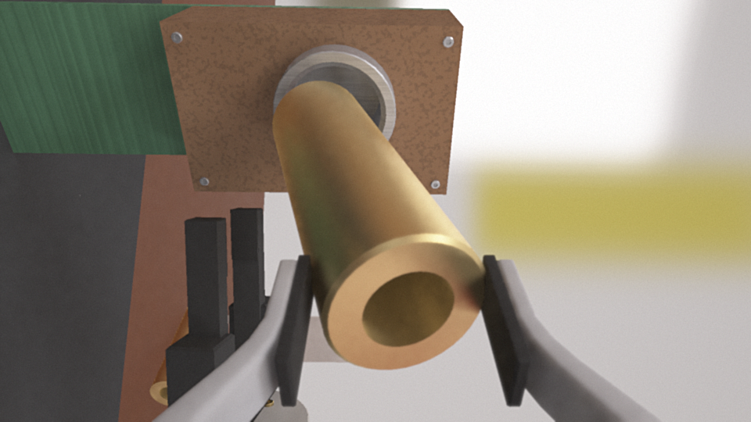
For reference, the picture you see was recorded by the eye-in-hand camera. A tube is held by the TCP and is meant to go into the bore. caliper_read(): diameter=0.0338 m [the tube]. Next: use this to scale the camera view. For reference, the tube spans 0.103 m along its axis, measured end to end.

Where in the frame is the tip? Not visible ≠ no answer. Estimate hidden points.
[318, 126]
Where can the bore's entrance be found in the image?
[334, 114]
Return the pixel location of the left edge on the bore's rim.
[288, 102]
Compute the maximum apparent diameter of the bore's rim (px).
94
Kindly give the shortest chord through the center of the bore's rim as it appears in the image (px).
88
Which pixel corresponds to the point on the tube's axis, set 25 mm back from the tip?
[331, 152]
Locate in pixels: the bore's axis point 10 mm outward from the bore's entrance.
[332, 123]
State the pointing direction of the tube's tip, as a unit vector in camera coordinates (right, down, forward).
[-0.27, -0.49, 0.83]
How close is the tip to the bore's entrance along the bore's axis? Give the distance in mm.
6.9 mm
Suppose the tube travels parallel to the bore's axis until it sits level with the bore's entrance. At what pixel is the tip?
[320, 119]
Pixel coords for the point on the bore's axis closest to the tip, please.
[333, 120]
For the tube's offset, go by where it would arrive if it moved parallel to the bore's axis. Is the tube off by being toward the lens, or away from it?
Away from the lens, 3.5 mm.
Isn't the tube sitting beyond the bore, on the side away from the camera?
Yes
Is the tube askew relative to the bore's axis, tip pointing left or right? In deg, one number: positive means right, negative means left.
-15
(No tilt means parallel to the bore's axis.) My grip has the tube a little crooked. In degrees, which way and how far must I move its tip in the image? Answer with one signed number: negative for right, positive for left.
-15°
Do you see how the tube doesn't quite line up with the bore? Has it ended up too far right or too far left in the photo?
It's ended up too far left.
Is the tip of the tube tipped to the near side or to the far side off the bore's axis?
Far side
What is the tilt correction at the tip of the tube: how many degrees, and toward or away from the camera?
5° toward the camera
